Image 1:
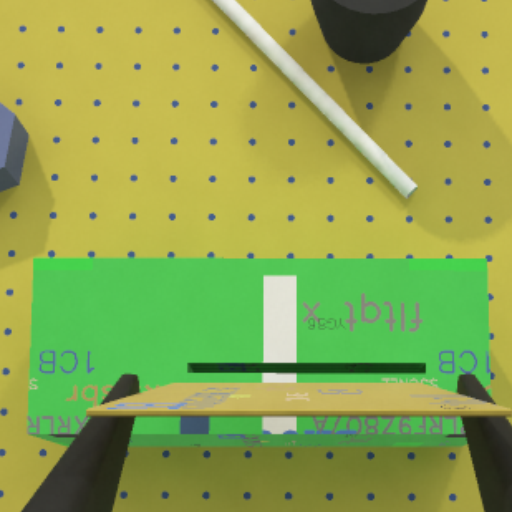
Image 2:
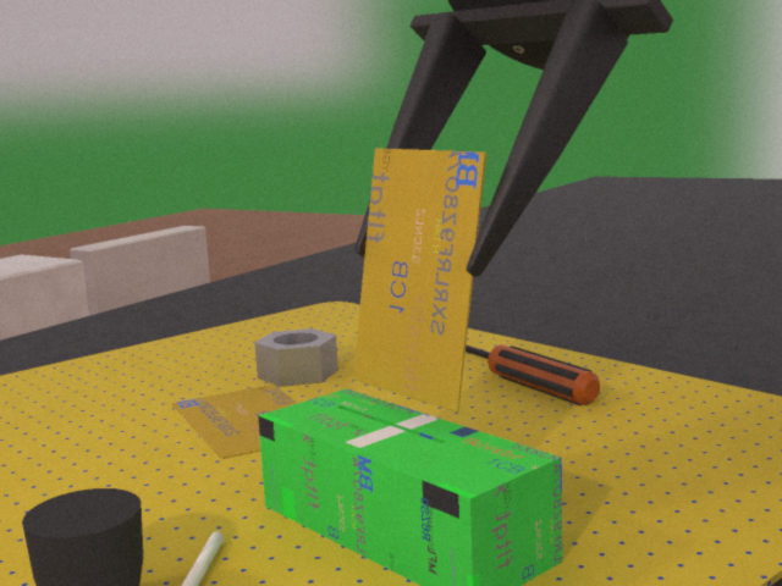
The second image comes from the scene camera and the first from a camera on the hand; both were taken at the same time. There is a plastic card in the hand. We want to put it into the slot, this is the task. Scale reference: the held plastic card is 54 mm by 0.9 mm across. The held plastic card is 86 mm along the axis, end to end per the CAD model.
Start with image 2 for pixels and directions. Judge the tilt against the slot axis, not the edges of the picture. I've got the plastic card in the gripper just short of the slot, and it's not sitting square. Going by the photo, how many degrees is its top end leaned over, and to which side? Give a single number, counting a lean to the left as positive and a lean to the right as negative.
-8°

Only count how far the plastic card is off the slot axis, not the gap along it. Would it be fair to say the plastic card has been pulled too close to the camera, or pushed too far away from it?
pushed

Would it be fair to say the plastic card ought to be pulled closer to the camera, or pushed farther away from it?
pulled

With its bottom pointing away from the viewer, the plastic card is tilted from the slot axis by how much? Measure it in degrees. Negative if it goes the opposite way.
-7

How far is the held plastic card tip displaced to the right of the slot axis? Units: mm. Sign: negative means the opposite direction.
5.5
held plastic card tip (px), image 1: (297, 384)
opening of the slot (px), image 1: (306, 368)
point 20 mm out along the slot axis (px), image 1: (308, 352)
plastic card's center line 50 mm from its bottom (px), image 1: (298, 397)
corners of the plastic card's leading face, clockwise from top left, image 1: (181, 382), (413, 382), (413, 386), (181, 386)
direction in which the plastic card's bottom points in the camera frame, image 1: [0.00, -0.06, 1.00]
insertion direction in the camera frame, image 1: [-0.01, 0.13, 0.99]
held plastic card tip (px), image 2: (402, 394)
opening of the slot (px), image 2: (388, 423)
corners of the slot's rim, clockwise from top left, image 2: (336, 407), (341, 405), (446, 441), (441, 443)
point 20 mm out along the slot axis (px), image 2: (386, 369)
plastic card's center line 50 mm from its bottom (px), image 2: (417, 254)
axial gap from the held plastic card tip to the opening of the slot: 9.7 mm
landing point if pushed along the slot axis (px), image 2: (404, 420)
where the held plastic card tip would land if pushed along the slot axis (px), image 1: (297, 390)

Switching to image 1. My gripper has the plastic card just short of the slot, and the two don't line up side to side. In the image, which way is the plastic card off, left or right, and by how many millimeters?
Left, 2.3 mm

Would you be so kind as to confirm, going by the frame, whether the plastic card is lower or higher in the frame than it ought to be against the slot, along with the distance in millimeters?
Lower, 5.3 mm

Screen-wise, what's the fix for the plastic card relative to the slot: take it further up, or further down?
Take it further up on the screen.
